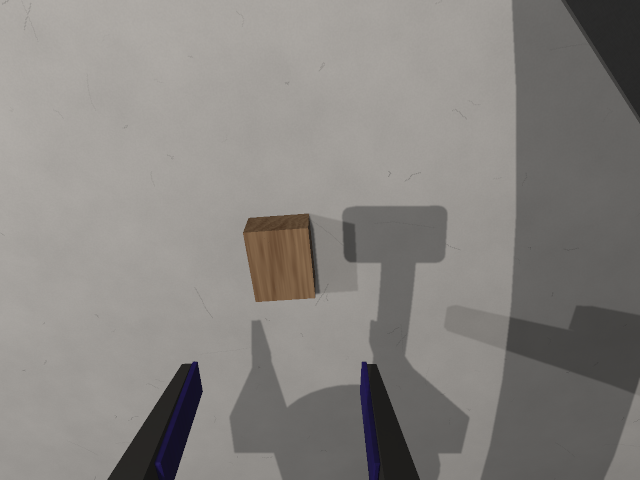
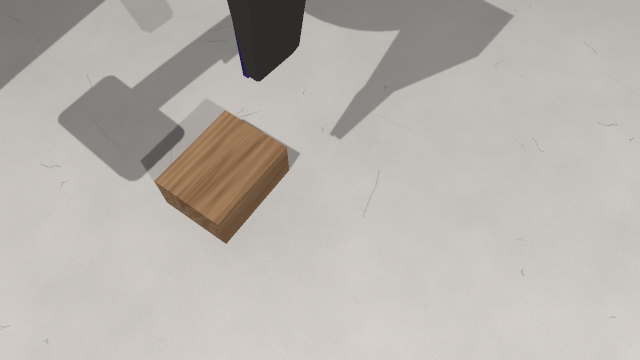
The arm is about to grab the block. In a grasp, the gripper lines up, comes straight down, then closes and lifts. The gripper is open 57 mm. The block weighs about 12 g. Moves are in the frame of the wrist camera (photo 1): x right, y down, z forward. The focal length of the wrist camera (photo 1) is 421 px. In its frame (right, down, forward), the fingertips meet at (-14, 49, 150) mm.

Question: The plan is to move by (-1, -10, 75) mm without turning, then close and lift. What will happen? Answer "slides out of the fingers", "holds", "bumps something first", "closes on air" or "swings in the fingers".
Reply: closes on air

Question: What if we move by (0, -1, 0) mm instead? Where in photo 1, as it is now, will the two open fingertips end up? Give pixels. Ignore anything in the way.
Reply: (200, 372) and (360, 373)
